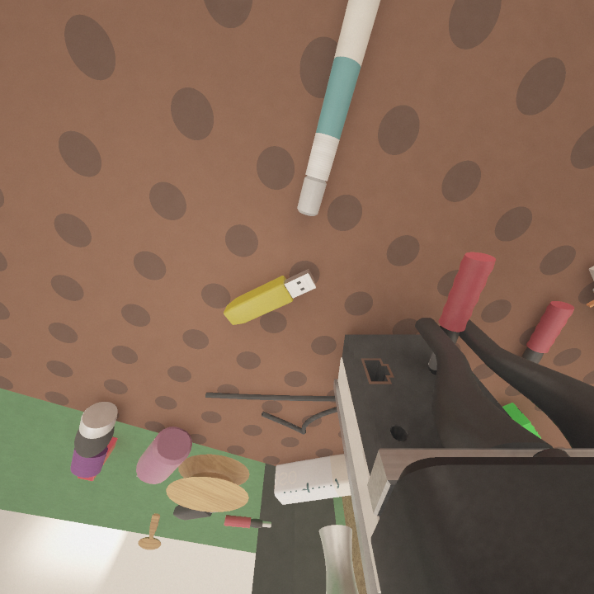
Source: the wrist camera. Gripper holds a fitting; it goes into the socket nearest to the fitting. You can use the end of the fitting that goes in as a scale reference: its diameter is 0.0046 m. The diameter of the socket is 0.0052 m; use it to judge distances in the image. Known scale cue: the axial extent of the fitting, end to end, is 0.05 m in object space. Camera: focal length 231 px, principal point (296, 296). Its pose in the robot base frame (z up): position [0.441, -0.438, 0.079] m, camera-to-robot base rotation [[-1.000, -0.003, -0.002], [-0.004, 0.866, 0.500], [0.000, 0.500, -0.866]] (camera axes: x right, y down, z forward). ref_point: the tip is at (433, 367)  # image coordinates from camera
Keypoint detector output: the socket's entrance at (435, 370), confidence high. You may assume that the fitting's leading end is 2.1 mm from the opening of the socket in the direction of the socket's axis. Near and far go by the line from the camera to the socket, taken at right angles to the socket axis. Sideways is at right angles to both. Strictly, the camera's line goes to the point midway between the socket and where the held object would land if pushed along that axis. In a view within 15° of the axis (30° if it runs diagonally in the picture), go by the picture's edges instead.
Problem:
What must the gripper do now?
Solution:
Move the fitting 1.3 mm right and 1.1 mm to the far side. Then slide it straight in.
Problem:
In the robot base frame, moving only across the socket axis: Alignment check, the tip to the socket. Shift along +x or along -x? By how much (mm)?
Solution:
-x, 1.6 mm
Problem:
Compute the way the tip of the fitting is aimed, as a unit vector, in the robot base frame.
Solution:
[-0.02, 1.00, -0.02]
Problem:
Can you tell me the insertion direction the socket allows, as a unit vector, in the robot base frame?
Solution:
[0.00, 1.00, 0.00]
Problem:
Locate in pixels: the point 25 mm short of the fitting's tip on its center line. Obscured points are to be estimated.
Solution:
(453, 320)
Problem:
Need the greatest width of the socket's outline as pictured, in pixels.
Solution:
14 px
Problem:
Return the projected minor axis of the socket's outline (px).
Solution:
8 px
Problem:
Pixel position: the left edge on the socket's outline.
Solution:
(429, 367)
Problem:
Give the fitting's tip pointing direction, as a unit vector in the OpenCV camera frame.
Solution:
[0.02, 0.85, 0.52]
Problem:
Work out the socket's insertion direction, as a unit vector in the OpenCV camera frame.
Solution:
[0.00, 0.87, 0.50]
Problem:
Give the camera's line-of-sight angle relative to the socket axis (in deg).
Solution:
50°
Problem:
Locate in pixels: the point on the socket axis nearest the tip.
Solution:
(437, 367)
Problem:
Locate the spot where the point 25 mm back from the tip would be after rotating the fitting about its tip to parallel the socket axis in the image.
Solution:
(453, 319)
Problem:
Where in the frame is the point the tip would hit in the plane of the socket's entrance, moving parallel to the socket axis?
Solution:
(432, 370)
